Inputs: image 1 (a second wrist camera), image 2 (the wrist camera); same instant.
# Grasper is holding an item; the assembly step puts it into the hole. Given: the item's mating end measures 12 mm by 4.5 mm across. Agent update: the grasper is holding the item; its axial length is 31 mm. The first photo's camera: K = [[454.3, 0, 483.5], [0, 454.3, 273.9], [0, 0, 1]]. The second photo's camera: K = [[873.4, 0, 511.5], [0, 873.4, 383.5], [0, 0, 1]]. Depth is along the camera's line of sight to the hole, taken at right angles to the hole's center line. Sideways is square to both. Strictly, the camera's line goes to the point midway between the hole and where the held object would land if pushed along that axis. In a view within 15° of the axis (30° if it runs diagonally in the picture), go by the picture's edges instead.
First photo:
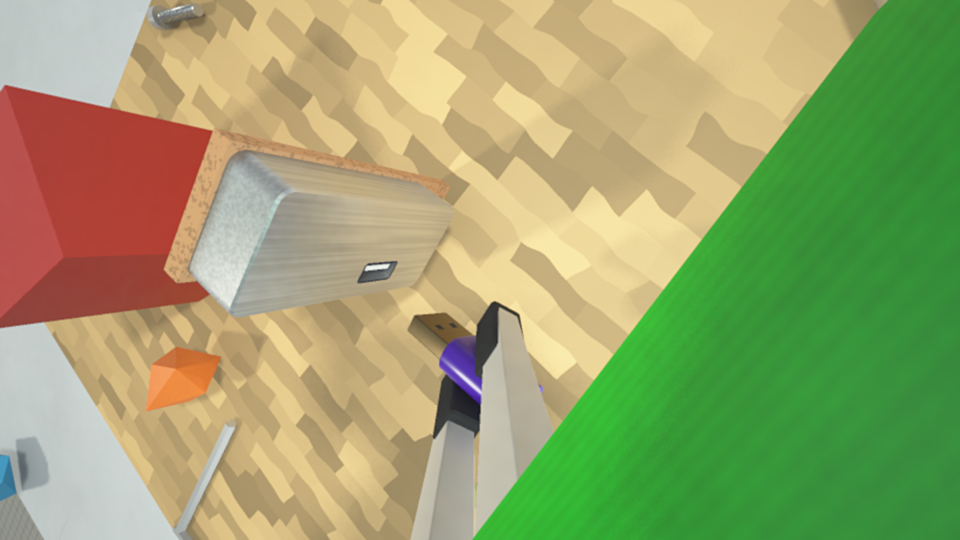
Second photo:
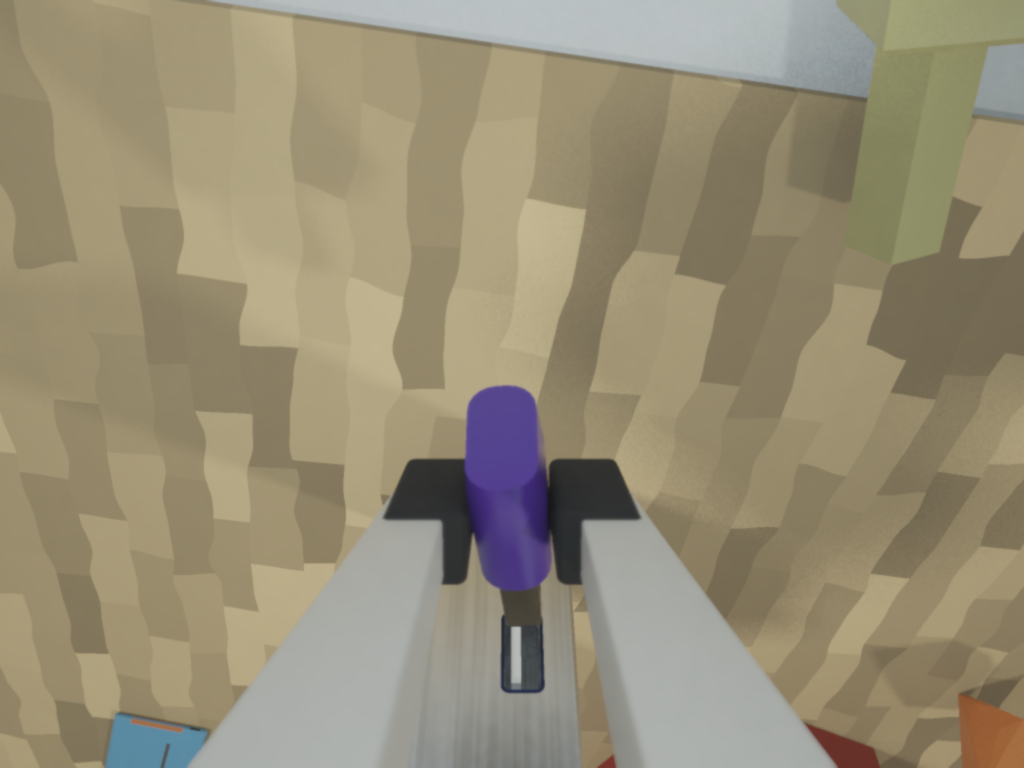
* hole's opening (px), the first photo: [378, 271]
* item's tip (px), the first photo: [426, 320]
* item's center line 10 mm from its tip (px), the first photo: [455, 344]
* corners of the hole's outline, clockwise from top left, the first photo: [366, 264], [396, 262], [388, 277], [358, 282]
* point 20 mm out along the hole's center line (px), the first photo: [433, 317]
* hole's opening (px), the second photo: [522, 651]
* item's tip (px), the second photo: [523, 583]
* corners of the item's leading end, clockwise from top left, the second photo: [505, 543], [539, 542], [542, 625], [506, 627]
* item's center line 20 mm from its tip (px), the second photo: [510, 497]
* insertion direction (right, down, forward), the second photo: [0.00, 0.78, 0.62]
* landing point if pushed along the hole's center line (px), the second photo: [522, 673]
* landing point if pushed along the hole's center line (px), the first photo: [369, 272]

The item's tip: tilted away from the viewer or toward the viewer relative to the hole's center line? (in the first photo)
away

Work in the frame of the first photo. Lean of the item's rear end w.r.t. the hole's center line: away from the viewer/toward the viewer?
toward

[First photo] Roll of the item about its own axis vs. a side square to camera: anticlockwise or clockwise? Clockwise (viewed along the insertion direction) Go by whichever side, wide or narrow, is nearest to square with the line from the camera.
anticlockwise

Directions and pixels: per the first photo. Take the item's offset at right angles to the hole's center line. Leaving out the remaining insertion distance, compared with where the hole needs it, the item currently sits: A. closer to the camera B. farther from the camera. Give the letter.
A

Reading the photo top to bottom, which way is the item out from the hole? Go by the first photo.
Toward the bottom

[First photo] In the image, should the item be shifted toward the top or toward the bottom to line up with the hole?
Toward the top

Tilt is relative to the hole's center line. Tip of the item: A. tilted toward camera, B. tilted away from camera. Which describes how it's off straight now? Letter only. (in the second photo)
B

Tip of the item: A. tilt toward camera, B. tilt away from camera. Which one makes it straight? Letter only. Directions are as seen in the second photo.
A
